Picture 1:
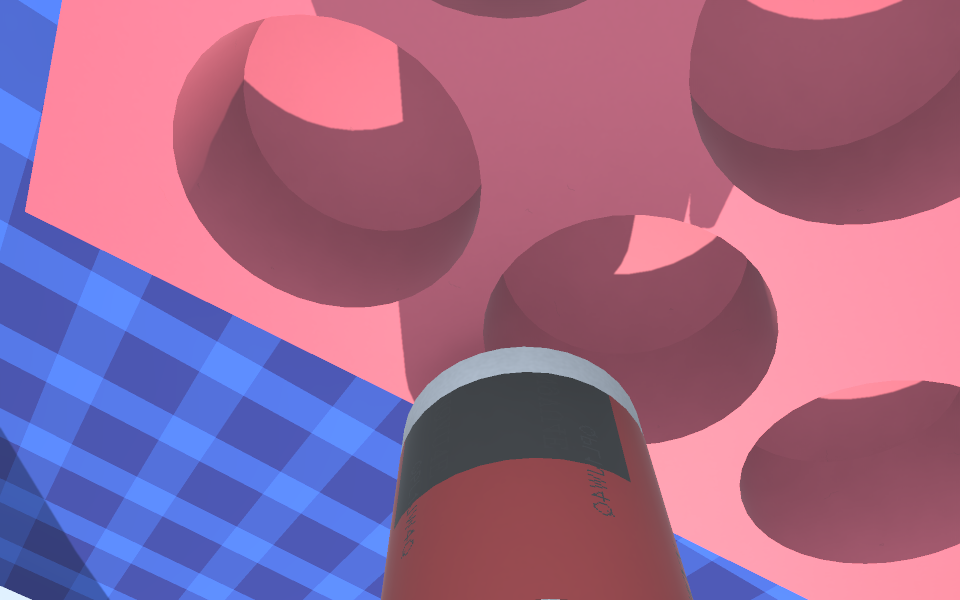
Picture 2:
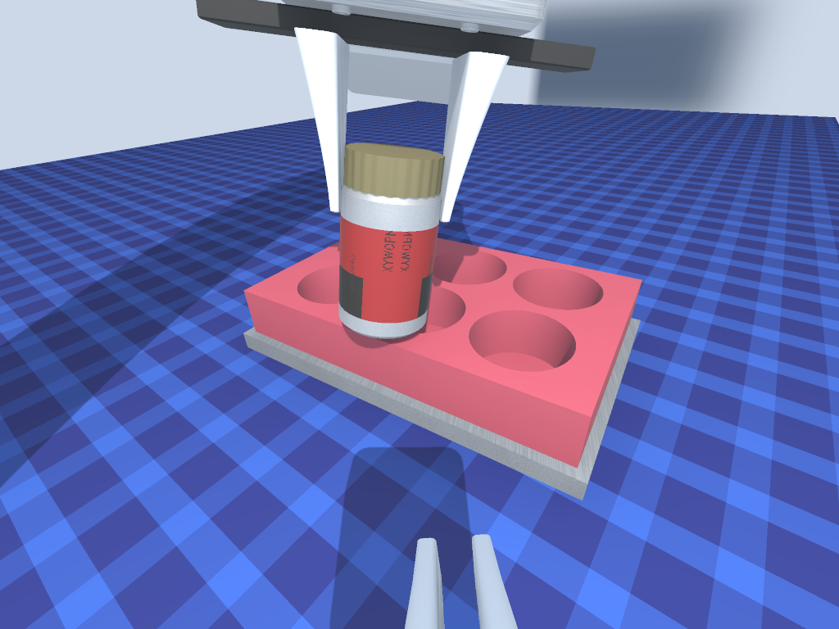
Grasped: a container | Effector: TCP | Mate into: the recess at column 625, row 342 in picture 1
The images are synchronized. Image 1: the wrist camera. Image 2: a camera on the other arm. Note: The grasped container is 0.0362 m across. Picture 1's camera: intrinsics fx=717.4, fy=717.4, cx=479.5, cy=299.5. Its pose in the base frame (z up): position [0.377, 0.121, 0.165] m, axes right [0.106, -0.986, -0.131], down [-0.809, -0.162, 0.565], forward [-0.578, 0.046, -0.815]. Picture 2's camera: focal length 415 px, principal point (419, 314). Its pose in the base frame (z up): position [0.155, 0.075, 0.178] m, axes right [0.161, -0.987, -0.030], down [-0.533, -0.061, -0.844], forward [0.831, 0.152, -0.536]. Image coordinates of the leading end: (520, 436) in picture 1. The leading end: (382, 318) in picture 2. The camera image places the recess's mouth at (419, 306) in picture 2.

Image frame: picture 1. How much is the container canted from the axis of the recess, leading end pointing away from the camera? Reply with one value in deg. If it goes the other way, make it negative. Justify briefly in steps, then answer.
If it were straight, the container would be seen about 45° from end-on
It's seen about 41° from end-on
Its rear end leans 45 - 41 = 4° toward the camera, so its leading end points away from the camera
Answer: 4

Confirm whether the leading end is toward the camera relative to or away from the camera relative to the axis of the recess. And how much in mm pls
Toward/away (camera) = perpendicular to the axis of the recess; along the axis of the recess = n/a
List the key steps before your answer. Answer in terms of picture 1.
Picture 1: leading end at (520, 436), recess at (625, 342)
Picture 2: leading end at (382, 318), recess at (419, 306)
Let g be the gap along the axis, d the offset away from picture 1's camera, and s the offset to the right in picture 1
s ≈ -15.1 mm
In picture 1 it looks 13.8 mm out along the axis: 0.61 g + 0.78 d + 0.09 s = 13.8
In picture 2 it looks -4.2 mm out along the axis: 0.85 g - 0.52 d - 0.02 s = -4.2
Solving: g = 4.5 mm, d = 15.9 mm
Answer: 15.9 mm away

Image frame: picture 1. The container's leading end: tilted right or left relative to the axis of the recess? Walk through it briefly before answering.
Leading end at (520, 436)
20 mm back along its center line: (528, 537)
If it were straight, that would be at (508, 544)
The difference has a component of 20.5 px right
At about 7.55 px/mm, that's 20.5 / 7.55 = 2.7 mm
Its rear end leans asin(2.7 / 20) = 8° that way, so its leading end points left
Answer: left

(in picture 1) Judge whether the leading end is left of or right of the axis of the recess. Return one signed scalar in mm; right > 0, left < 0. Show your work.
Leading end at (520, 436), recess at (625, 342)
Gap along the axis ≈ 4.4 mm
Pushed straight in, it lands at (523, 416)
Its miss has a component of 99.1 px left
Scale that way ≈ 6.58 px/mm
Offset = 99.1 / 6.58 = 15.1 mm
Answer: -15.1

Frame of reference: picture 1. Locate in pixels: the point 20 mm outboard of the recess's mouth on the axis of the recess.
(631, 442)

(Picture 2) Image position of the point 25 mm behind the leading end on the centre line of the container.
(386, 262)

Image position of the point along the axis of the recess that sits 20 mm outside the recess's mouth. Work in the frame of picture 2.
(418, 267)

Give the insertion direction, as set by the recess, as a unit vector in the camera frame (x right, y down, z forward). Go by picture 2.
[0.03, 0.84, 0.54]

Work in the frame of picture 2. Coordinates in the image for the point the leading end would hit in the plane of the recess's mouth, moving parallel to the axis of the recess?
(383, 327)

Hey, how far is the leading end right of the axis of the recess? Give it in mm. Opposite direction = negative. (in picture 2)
-16.3

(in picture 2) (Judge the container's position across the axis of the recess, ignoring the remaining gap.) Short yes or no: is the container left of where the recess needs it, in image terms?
Yes
